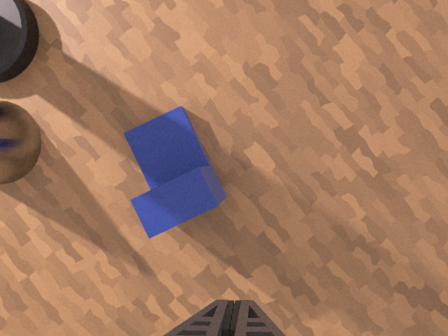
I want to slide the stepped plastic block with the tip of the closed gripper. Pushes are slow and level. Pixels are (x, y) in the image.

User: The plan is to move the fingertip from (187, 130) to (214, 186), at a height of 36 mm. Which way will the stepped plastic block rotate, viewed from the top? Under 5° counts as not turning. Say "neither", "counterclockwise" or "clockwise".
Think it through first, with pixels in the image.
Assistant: In the image, it goes mostly down.
The center of mass is at (179, 183).
The push's line passes right of the center of mass.
Pushing down, right of the center of mass, turns it clockwise.
Answer: clockwise
